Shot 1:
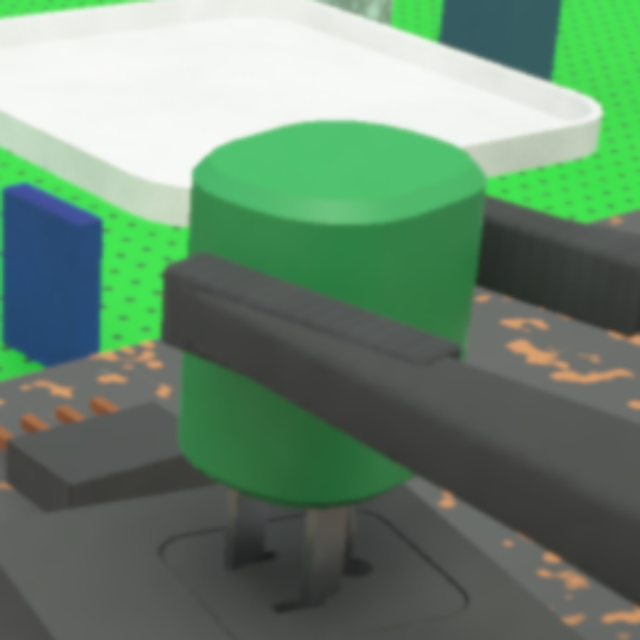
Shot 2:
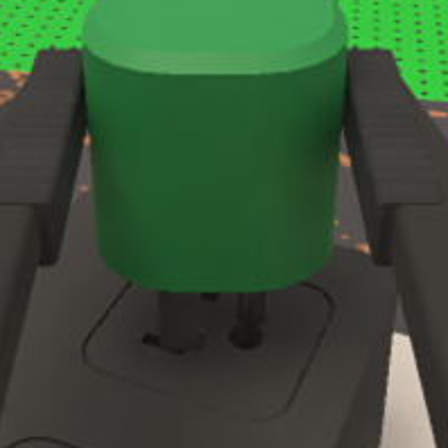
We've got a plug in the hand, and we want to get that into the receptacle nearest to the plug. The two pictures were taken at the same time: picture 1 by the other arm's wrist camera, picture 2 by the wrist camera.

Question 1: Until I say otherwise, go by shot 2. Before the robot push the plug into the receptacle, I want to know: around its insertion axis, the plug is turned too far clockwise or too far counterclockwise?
Too far counterclockwise
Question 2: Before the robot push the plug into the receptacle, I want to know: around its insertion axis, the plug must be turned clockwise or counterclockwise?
Clockwise
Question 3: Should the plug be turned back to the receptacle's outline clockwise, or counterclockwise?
clockwise
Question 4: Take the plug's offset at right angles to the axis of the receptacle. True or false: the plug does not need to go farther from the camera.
True
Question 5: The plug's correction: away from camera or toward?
Toward the camera.
